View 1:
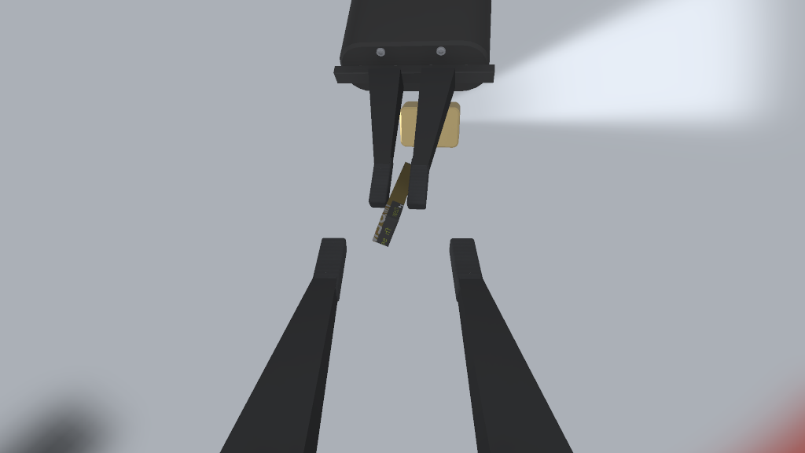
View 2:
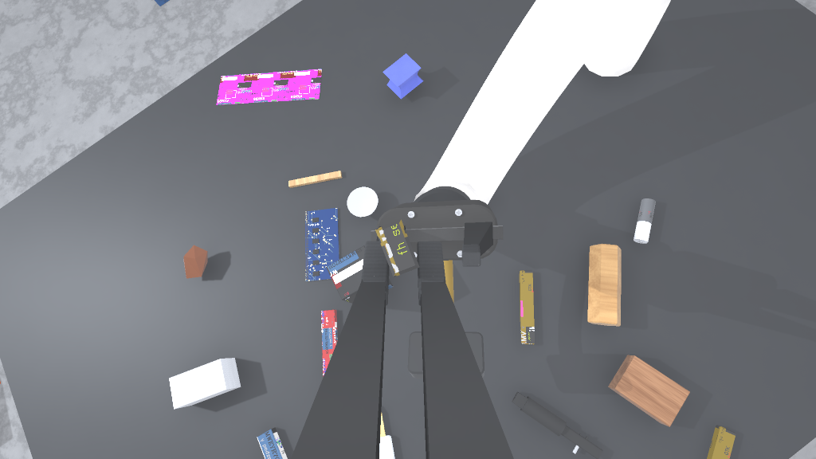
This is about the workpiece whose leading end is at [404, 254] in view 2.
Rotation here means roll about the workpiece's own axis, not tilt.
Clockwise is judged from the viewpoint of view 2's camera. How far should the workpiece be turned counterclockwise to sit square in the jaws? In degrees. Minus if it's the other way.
-21.3

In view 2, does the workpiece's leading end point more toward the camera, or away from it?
Away

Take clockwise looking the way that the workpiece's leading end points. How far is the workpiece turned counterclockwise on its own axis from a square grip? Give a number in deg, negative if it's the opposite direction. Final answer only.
21.3

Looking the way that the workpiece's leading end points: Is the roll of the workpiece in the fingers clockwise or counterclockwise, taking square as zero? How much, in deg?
Counterclockwise, 21.3 degrees
